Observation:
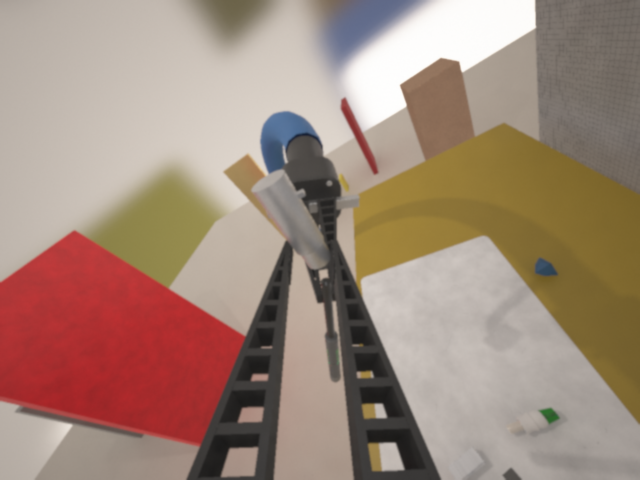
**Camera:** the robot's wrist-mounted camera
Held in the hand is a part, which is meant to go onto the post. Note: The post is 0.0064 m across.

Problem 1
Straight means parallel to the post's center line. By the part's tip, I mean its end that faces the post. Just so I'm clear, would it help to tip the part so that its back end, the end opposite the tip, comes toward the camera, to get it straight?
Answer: Yes

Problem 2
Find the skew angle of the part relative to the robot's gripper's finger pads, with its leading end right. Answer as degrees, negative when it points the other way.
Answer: 27

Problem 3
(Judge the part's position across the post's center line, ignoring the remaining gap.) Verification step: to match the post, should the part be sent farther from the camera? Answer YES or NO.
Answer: NO

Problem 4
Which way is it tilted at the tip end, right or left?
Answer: right

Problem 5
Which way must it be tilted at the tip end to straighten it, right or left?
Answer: left
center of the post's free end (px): (325, 279)
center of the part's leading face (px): (319, 259)
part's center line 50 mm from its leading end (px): (274, 190)
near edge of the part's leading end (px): (320, 268)
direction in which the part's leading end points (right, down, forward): [0.44, 0.70, 0.56]
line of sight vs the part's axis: 52°
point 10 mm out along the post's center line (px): (324, 268)
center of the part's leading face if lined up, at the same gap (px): (324, 265)
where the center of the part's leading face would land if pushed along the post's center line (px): (321, 273)
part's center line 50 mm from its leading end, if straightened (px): (310, 181)
